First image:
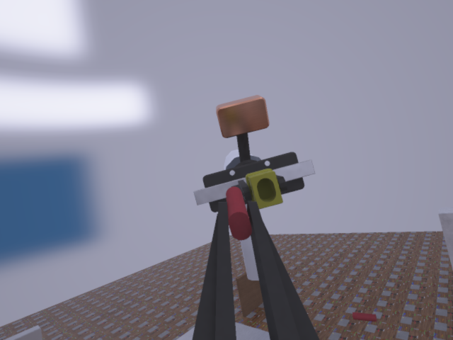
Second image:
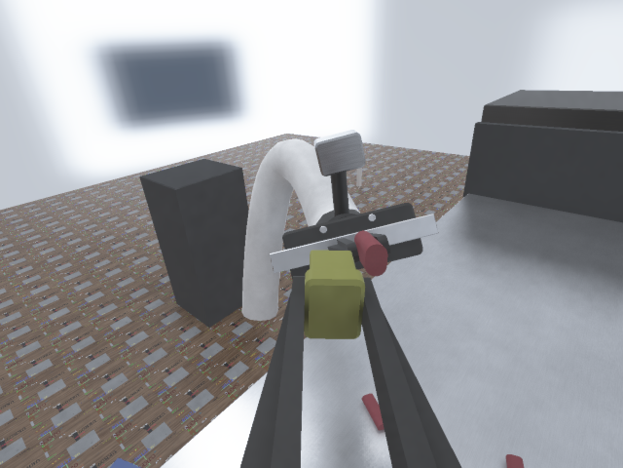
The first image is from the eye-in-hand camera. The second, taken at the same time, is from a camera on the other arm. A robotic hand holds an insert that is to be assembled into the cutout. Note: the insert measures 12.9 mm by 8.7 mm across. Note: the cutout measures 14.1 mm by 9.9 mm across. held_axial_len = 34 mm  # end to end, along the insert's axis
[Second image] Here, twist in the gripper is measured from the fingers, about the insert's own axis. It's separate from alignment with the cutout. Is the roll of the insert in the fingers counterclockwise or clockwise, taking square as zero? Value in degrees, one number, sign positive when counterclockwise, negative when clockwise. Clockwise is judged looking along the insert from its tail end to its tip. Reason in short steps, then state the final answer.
Across its tip, its midline runs from (365, 260) to (387, 260)
Square in the fingers, that would run from (365, 263) to (387, 257)
So it's rolled about 15° counterclockwise
So: 15
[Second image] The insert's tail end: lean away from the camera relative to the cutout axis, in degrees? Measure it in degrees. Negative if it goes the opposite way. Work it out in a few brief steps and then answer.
Tip at (376, 260)
30 mm back along its center line: (364, 245)
If it were straight, that would be at (364, 230)
The difference has a component of 13.4 px away from the camera
At about 1.91 px/mm, that's 13.4 / 1.91 = 7.0 mm
Its tail end leans asin(7.0 / 30) = 13° that way, so its tip points toward the camera
So: 13
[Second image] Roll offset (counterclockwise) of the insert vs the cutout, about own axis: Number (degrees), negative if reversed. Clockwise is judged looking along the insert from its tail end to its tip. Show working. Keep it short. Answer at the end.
Across its tip, its midline runs from (365, 260) to (387, 260)
Matched to the cutout, that would run from (365, 260) to (387, 260)
So it's rolled about 0°
So: 0
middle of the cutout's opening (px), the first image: (266, 190)
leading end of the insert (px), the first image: (234, 197)
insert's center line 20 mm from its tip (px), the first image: (237, 212)
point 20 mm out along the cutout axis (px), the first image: (272, 193)
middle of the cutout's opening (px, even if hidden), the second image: (329, 273)
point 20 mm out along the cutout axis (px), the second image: (327, 249)
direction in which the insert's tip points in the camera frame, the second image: [0.00, 0.16, -0.99]
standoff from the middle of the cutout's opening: 8.1 mm
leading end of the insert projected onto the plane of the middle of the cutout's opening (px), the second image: (380, 270)
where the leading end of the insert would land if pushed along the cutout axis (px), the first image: (234, 196)
